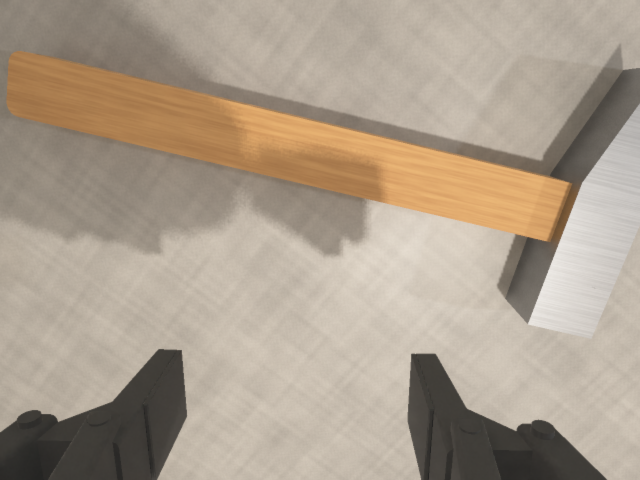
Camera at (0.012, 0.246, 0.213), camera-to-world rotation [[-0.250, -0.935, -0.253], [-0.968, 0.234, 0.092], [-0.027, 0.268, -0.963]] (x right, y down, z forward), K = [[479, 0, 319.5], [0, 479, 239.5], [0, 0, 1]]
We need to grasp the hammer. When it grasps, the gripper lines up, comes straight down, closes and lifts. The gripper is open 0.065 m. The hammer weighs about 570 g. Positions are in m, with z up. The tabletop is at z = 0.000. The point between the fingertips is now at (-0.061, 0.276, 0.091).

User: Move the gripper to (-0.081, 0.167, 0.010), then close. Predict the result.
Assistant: It's held firmly, and lifts cleanly.
